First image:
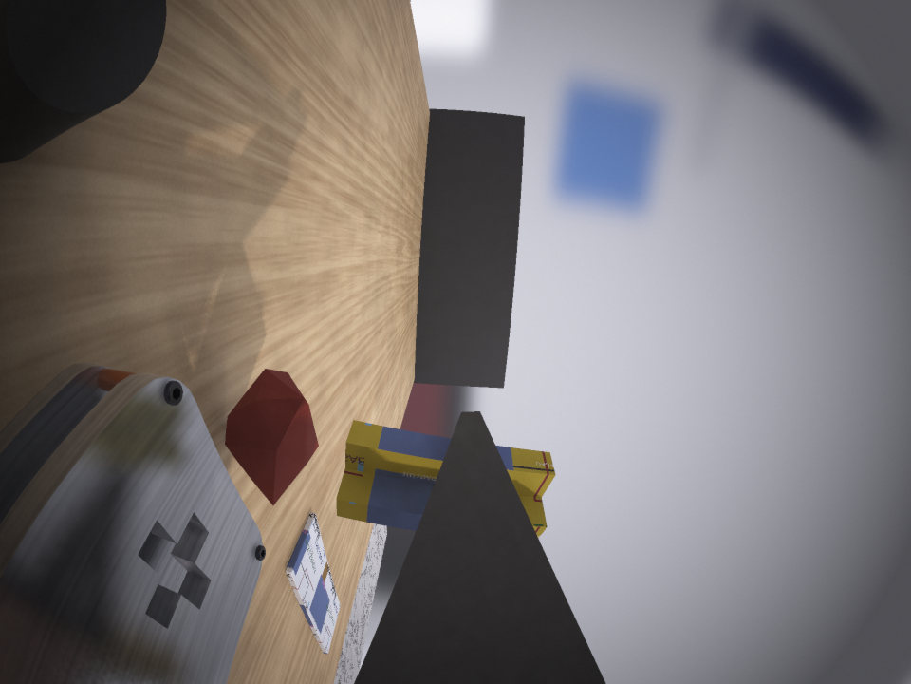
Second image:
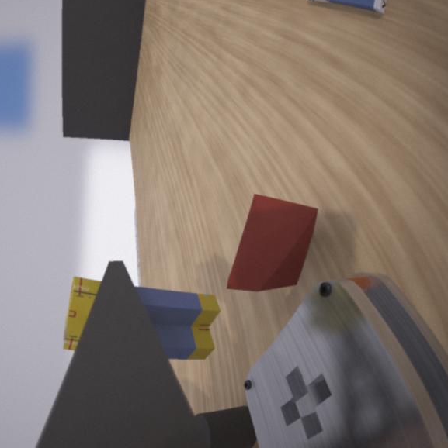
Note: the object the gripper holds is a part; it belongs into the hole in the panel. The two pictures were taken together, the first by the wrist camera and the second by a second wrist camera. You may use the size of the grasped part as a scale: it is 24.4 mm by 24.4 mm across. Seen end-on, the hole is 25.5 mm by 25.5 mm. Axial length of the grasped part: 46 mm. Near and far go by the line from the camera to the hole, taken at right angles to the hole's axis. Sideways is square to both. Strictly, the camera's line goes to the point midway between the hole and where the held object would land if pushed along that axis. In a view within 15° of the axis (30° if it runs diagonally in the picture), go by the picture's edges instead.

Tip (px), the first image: (348, 466)
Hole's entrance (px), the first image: (178, 570)
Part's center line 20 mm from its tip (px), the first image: (431, 481)
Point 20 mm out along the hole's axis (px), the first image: (262, 599)
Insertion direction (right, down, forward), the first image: [-1.00, -0.06, -0.02]
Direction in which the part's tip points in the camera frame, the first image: [-0.98, -0.19, -0.10]
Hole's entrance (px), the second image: (303, 402)
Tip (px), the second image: (201, 325)
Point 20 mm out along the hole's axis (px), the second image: (253, 417)
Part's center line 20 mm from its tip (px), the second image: (148, 321)
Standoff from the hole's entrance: 29 mm
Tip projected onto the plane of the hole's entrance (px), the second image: (268, 319)
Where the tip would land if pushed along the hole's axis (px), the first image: (242, 449)
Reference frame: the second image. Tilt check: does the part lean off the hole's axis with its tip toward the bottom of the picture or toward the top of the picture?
Down
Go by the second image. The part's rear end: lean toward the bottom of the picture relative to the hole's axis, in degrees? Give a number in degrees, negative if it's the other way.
-4
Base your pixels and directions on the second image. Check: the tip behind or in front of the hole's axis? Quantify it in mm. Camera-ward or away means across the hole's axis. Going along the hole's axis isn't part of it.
15 mm behind
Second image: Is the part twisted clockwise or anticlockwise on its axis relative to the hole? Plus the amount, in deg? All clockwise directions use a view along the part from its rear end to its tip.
0°
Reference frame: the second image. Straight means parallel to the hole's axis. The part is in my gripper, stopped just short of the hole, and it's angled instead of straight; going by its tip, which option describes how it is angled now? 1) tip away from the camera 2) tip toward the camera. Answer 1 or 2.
1
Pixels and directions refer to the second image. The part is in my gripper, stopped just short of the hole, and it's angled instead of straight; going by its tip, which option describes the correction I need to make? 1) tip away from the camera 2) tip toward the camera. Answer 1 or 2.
2
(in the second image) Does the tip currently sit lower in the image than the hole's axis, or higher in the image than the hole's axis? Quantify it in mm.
33 mm higher
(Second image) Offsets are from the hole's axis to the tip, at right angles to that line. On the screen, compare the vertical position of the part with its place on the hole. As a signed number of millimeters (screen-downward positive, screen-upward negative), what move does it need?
+33 mm
